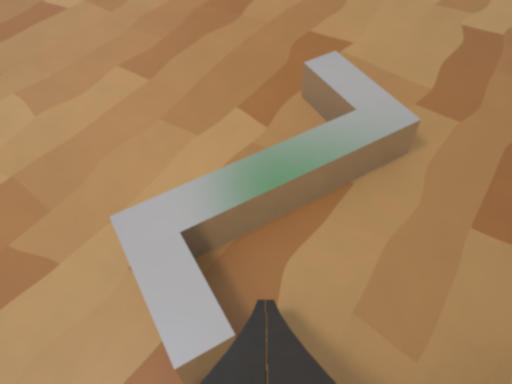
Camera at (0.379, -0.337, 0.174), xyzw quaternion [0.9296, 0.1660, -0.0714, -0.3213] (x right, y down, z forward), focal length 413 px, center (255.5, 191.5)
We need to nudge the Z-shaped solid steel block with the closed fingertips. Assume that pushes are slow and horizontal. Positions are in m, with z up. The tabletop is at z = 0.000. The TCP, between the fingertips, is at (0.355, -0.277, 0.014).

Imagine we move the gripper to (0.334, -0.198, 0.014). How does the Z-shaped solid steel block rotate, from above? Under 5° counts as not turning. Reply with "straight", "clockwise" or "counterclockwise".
straight
